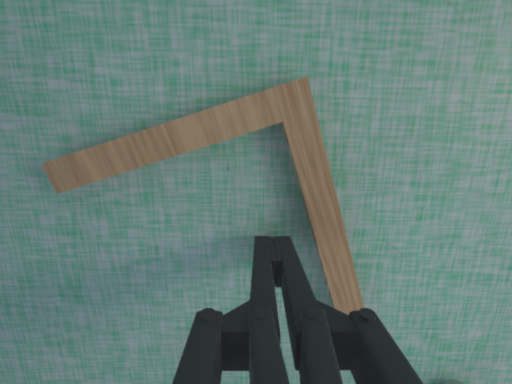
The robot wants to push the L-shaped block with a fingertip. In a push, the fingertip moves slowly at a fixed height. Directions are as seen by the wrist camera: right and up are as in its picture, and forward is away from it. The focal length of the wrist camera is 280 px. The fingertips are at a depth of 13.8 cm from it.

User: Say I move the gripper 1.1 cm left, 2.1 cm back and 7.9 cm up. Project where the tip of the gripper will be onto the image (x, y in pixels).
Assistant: (248, 68)

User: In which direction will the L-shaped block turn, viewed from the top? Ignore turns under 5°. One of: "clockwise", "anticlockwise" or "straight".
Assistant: straight
